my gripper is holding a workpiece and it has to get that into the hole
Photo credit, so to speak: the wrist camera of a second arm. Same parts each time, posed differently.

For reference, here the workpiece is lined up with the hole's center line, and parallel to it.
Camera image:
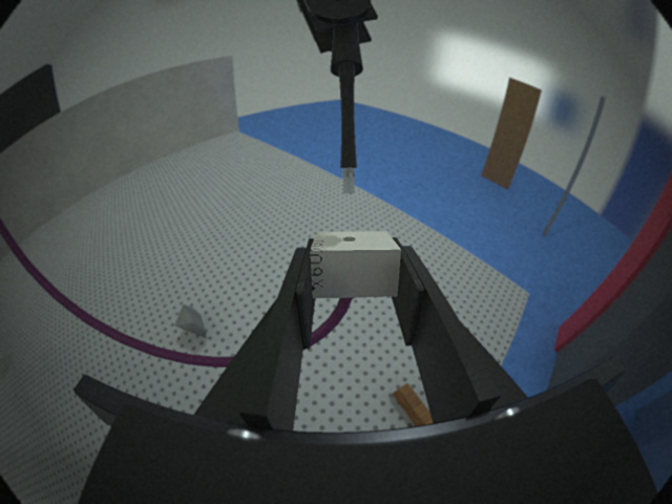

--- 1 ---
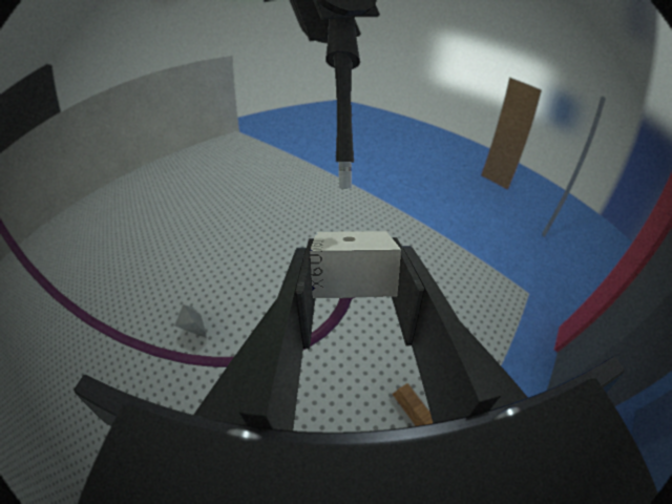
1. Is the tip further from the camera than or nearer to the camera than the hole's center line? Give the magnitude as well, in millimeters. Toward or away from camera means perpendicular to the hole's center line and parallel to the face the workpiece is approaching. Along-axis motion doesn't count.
nearer, 3 mm

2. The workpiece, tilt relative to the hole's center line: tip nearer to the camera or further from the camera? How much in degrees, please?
0 degrees

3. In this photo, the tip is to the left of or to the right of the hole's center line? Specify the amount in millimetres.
left, 1 mm
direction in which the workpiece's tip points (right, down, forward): [0.02, 0.95, 0.31]

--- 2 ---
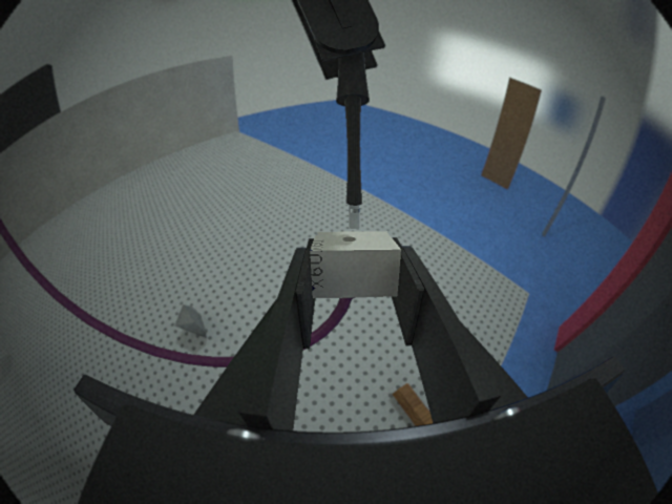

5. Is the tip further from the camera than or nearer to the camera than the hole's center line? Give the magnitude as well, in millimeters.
further, 1 mm

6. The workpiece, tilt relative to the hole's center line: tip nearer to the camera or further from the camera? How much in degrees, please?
0 degrees

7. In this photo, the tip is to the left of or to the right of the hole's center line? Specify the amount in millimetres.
right, 2 mm
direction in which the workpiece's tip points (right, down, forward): [0.02, 0.95, 0.31]
